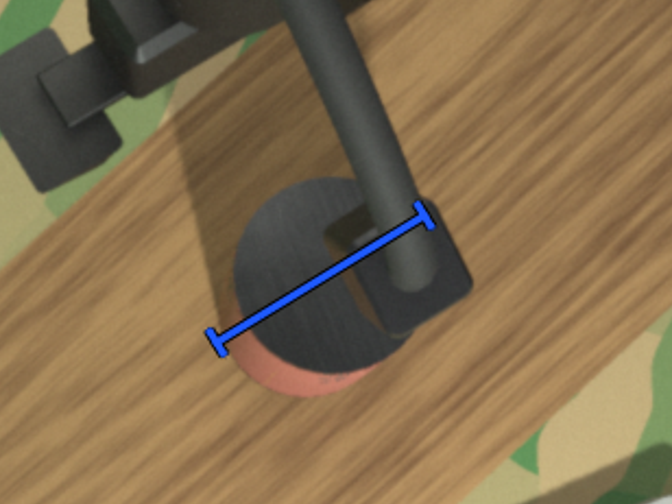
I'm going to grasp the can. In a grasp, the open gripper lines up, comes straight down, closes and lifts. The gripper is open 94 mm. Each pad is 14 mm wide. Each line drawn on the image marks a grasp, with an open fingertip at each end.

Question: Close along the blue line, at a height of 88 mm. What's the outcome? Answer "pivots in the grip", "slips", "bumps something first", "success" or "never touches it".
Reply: success
